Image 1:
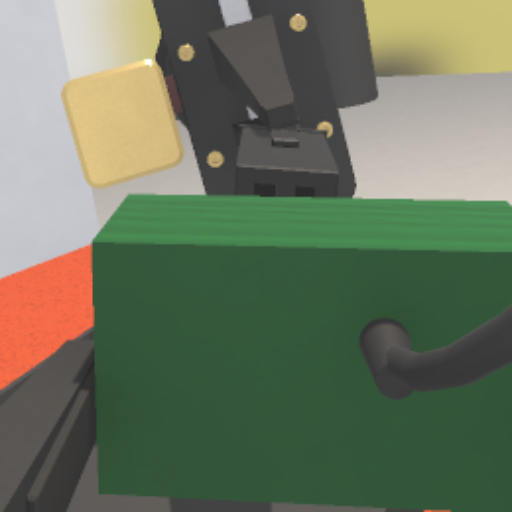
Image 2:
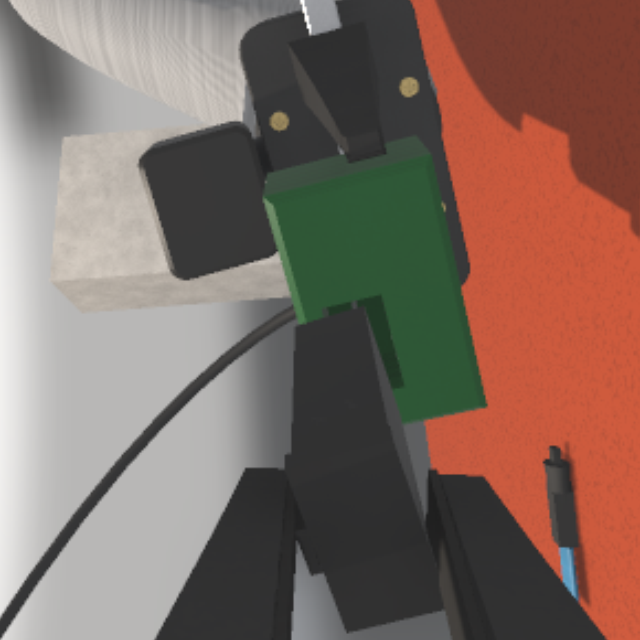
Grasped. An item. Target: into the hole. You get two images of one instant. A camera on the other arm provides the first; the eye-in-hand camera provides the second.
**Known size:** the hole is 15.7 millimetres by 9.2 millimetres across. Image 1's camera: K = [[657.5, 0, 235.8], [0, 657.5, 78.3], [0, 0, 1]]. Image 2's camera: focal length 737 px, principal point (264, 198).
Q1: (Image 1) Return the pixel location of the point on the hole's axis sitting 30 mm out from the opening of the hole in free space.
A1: (339, 191)
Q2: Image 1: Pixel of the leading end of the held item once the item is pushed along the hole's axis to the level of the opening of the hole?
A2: (286, 253)
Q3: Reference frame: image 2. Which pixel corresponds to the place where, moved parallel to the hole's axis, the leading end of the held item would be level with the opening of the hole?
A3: (339, 299)
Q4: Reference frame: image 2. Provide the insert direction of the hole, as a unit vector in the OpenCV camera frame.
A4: [0.05, -0.26, 0.96]
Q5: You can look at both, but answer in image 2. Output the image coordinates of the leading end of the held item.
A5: (348, 370)
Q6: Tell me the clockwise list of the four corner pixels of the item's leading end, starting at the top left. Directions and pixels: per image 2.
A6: (294, 325), (363, 304), (400, 414), (333, 432)
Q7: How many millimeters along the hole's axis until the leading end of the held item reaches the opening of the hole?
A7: 21 mm
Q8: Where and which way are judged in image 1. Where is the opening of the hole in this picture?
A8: (362, 268)
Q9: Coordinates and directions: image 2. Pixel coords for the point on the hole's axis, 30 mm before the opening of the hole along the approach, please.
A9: (385, 471)
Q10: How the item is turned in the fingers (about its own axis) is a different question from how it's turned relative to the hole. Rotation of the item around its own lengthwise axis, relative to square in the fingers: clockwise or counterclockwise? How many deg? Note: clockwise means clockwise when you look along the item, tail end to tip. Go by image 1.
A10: Counterclockwise, 18°
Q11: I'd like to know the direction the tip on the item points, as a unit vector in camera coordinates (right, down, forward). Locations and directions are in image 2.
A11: [0.05, -0.24, 0.97]
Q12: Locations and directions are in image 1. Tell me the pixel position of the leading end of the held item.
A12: (285, 196)
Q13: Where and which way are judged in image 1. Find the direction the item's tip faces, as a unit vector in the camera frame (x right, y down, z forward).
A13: [-0.05, 0.12, -0.99]
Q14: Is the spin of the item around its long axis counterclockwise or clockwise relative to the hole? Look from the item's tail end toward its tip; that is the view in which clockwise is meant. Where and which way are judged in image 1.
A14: Counterclockwise
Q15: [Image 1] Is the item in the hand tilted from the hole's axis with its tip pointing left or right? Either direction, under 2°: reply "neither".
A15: neither
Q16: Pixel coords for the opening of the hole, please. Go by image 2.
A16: (363, 348)
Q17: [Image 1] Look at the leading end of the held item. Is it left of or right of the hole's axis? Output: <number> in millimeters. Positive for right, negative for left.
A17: -8
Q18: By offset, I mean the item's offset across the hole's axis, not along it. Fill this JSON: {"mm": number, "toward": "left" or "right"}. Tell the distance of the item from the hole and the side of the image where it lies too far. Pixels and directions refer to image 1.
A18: {"mm": 8, "toward": "left"}
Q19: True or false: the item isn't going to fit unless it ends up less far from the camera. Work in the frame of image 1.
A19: False
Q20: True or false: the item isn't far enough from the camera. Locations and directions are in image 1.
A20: True
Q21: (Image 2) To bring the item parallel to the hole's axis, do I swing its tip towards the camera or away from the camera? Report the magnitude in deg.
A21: Towards, 1°
